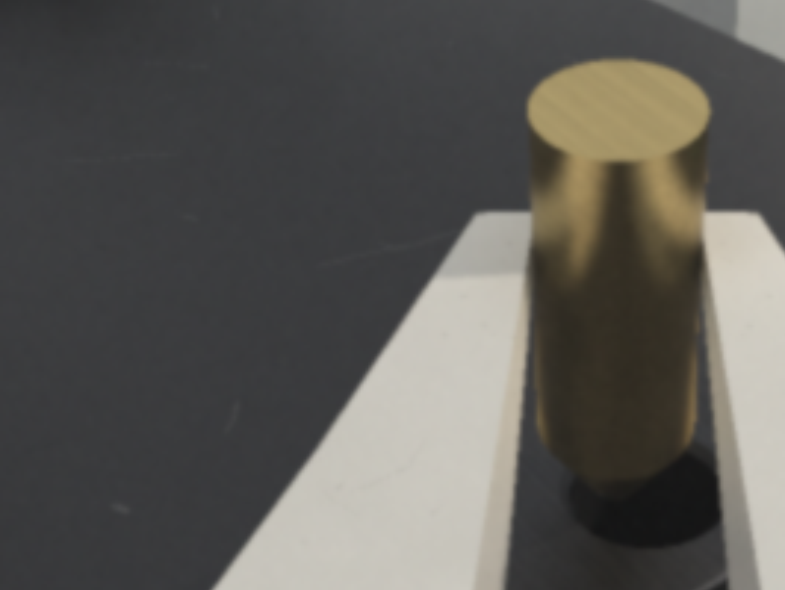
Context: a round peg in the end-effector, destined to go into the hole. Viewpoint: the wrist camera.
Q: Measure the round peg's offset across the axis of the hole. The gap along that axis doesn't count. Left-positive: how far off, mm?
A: 4 mm
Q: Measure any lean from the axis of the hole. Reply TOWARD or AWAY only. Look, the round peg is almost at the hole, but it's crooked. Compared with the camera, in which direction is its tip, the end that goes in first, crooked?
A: AWAY
